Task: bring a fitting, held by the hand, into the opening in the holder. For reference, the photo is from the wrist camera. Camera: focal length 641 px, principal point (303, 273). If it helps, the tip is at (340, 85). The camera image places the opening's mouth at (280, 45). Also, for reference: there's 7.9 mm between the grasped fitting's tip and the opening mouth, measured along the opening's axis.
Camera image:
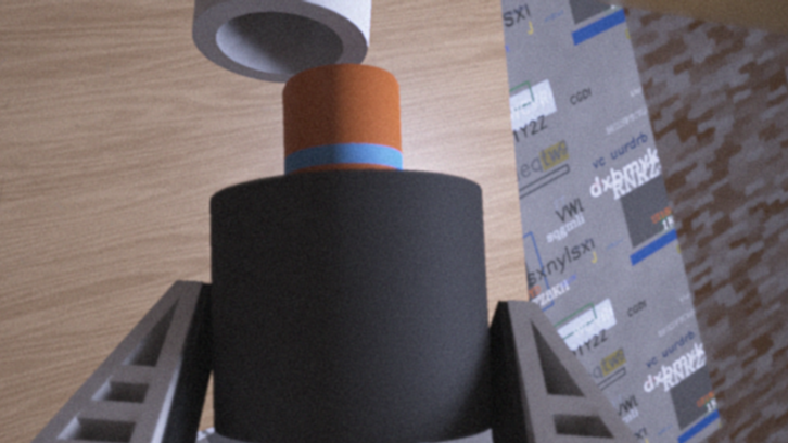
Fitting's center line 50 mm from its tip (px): (349, 361)
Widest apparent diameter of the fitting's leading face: 111 px
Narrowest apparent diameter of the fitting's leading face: 41 px
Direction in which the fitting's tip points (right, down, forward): [-0.03, -1.00, 0.08]
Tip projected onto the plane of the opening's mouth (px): (342, 45)

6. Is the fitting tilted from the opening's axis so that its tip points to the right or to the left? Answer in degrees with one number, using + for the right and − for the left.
-5.5

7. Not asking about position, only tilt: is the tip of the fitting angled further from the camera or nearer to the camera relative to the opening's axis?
Nearer

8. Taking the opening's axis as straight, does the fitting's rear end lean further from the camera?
Yes

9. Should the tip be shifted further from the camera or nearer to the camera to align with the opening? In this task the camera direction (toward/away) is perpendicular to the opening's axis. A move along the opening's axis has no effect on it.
Further

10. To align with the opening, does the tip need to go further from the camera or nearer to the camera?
Further
